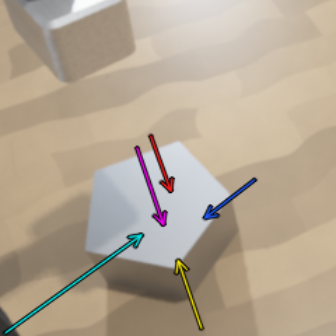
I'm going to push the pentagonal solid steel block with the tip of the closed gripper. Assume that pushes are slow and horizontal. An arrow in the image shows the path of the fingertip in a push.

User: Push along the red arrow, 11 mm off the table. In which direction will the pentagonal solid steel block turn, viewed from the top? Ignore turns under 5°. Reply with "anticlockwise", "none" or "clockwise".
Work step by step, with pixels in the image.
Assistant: The push goes from (150, 136) to (170, 190).
In the image, it goes mostly down.
The center of mass is at (161, 221). Projected to the push's height, it's at (163, 227).
The push's line passes right of the center of mass.
Pushing down, right of the center of mass, turns it clockwise.
Answer: clockwise
